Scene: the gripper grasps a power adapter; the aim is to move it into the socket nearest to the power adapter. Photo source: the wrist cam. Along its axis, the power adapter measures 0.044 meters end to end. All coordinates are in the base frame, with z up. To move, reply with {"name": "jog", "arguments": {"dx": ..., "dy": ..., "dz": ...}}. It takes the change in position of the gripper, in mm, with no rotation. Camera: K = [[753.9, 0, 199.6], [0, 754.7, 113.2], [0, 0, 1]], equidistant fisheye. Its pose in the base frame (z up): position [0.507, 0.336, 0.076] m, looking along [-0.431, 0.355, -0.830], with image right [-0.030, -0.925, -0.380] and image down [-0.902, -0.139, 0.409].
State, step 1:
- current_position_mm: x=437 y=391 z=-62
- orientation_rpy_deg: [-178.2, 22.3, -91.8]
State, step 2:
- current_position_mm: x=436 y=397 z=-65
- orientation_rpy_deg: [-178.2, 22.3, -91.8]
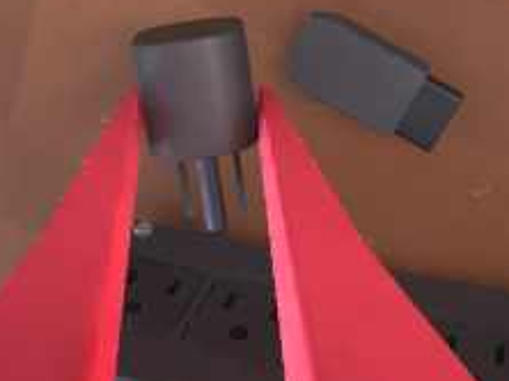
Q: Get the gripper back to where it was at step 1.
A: {"name": "jog", "arguments": {"dx": 1, "dy": -6, "dz": 3}}
